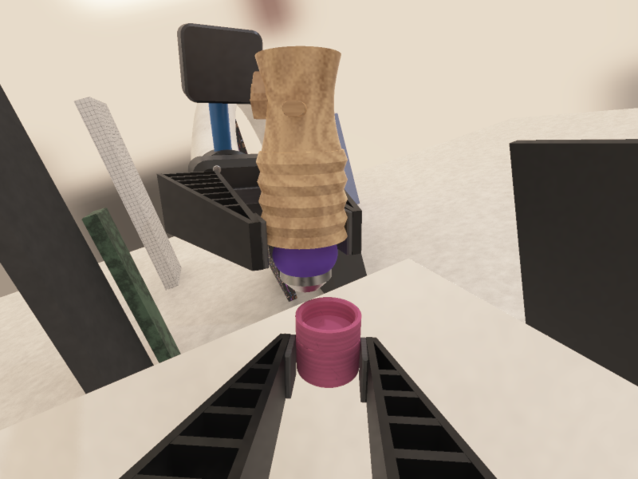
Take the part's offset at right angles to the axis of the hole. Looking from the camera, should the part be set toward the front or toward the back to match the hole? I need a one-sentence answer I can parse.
It should be set toward the front.

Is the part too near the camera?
No

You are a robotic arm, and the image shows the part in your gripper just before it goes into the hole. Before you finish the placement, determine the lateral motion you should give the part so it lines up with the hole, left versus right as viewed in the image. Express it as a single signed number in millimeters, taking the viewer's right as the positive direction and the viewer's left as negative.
+8.3 mm

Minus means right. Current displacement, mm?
8.3 mm

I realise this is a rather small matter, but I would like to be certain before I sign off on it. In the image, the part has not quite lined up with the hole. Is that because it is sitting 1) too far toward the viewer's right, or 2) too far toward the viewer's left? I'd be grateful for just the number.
2

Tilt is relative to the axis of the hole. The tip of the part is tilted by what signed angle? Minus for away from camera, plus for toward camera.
+3°
